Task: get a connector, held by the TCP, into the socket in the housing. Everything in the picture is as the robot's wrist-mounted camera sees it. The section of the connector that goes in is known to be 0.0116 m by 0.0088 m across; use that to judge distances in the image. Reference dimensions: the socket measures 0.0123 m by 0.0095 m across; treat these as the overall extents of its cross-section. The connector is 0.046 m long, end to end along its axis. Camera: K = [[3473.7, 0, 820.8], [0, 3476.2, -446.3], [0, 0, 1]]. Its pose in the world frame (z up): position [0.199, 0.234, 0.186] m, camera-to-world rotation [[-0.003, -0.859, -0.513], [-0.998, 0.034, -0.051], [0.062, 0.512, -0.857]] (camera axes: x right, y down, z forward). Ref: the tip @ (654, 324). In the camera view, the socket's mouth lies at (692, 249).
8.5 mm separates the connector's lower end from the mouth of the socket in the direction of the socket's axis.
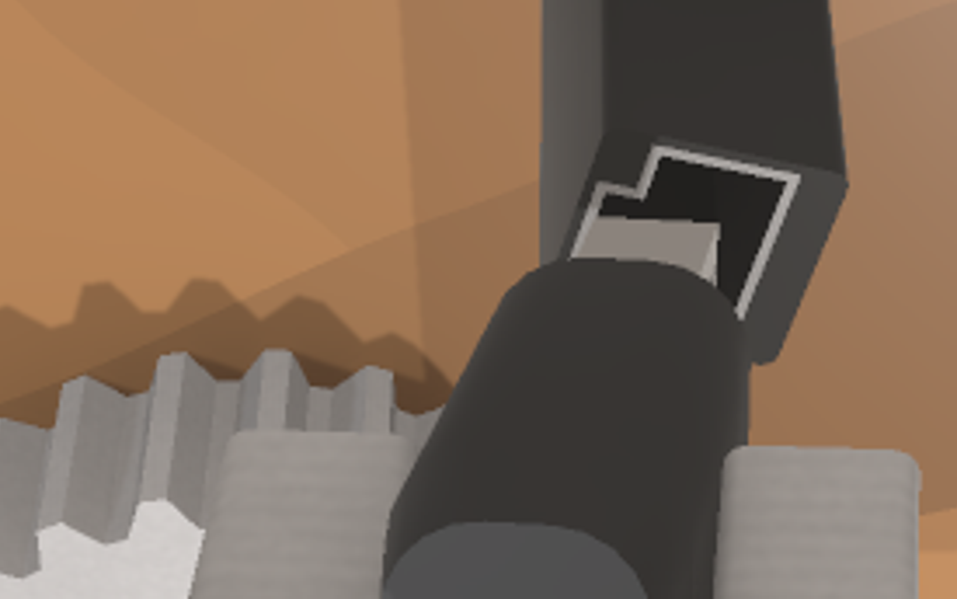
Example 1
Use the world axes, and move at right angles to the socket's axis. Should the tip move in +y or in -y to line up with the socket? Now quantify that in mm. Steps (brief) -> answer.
Move right ≈ 2.2 mm, along [0.00, -1.00, 0.00]
Move away from the camera ≈ 2.6 mm, along [-1.00, 0.00, 0.00]
y: 2.2 × -1.0 + 2.6 × 0.0 = -2.2 mm
So: -y, 2.2 mm
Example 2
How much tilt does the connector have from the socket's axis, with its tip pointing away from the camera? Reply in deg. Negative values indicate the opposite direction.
+25
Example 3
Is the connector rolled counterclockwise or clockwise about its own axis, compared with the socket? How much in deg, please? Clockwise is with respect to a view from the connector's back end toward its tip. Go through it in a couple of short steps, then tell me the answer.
Across its tip, its midline runs from (573, 319) to (736, 328)
Matched to the socket, that would run from (576, 297) to (732, 350)
So it's rolled about 16° counterclockwise
So: counterclockwise, 16°
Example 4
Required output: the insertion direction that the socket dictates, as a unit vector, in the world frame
[0.00, 0.00, -1.00]
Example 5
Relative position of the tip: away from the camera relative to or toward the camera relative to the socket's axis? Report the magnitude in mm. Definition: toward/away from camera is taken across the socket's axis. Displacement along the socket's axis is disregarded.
toward, 2.6 mm
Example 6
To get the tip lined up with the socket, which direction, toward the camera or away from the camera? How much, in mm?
away, 2.6 mm
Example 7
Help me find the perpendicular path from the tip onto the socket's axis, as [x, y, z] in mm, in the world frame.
[-2.6, -2.2, 0.0]
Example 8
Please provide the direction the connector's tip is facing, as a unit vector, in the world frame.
[-0.42, -0.13, -0.90]
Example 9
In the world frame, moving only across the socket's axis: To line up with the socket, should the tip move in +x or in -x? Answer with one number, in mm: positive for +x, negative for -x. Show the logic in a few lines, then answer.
Move right ≈ 2.2 mm, along [0.00, -1.00, 0.00]
Move away from the camera ≈ 2.6 mm, along [-1.00, 0.00, 0.00]
x: 2.2 × 0.0 + 2.6 × -1.0 = -2.6 mm
So: -2.6
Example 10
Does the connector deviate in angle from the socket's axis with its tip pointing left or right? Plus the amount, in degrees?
right, 7°
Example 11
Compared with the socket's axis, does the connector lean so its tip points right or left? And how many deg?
right, 7°
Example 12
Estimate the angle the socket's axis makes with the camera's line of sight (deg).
42°
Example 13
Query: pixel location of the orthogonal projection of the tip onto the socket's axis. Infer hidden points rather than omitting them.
(696, 357)
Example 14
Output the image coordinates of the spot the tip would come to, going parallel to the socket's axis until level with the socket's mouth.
(651, 216)
